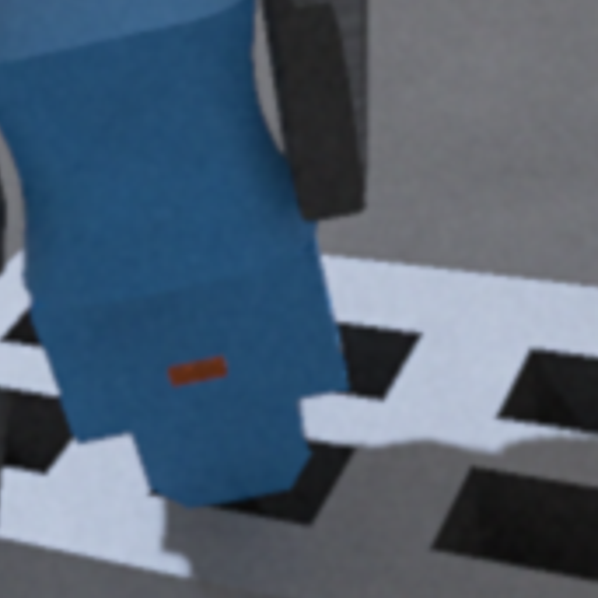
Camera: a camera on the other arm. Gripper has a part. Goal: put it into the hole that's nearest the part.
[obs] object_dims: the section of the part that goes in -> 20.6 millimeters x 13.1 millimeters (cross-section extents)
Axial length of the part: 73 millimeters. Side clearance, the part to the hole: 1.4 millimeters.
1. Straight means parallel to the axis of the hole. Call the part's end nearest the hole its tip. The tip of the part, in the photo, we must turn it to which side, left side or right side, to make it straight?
left
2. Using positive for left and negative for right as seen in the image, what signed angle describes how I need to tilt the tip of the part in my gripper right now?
3.0°
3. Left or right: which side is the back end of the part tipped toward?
Left
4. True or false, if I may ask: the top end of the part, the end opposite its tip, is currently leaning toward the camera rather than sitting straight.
True
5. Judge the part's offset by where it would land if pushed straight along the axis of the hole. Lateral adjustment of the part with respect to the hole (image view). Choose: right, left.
Right
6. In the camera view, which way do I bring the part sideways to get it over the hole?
To the right
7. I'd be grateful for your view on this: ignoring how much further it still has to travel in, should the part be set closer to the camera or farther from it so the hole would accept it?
farther
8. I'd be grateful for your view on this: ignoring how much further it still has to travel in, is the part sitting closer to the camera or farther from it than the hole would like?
closer
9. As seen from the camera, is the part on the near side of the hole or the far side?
near
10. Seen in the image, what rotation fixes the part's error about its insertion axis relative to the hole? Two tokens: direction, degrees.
clockwise 28.2
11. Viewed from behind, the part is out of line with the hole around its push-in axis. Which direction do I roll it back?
Clockwise
